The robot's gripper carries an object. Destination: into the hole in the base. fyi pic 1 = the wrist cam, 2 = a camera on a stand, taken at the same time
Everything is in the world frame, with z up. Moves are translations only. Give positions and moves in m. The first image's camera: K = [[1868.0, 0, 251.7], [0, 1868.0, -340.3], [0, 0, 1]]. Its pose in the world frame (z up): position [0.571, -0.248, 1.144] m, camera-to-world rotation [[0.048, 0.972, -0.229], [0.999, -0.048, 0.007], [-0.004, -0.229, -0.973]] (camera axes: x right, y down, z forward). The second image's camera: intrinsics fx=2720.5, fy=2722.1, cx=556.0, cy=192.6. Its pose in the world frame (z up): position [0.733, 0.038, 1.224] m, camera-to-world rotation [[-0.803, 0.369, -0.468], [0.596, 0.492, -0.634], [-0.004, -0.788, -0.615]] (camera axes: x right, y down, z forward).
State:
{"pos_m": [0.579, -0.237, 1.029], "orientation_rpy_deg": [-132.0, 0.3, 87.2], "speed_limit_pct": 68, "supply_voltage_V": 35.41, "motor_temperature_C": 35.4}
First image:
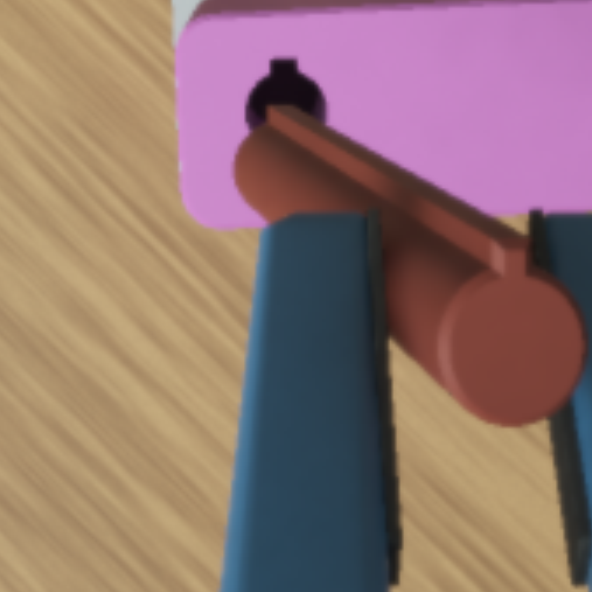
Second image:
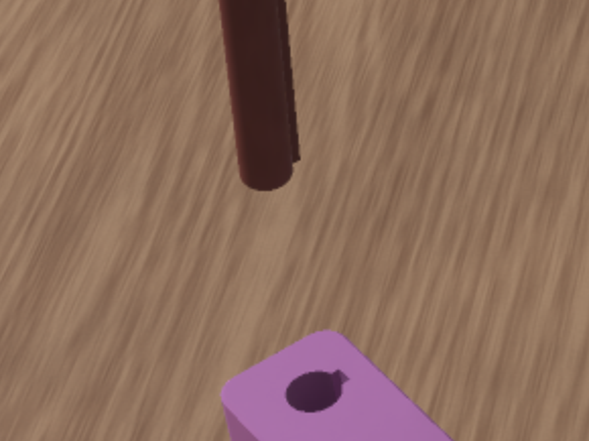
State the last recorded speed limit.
68%
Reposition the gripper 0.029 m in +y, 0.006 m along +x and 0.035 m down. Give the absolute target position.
[0.585, -0.208, 0.994]
